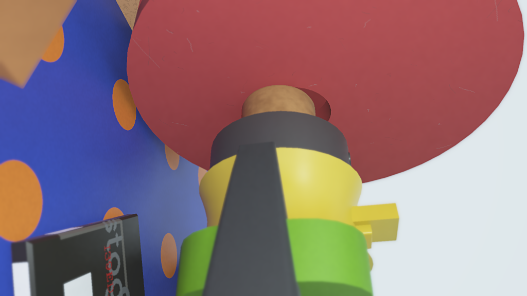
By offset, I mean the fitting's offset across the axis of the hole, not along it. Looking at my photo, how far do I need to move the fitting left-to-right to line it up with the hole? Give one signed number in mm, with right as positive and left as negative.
+3.2 mm
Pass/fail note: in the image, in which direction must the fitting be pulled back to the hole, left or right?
Right
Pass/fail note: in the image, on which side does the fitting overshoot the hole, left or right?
Left
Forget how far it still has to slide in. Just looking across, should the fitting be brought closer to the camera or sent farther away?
farther away
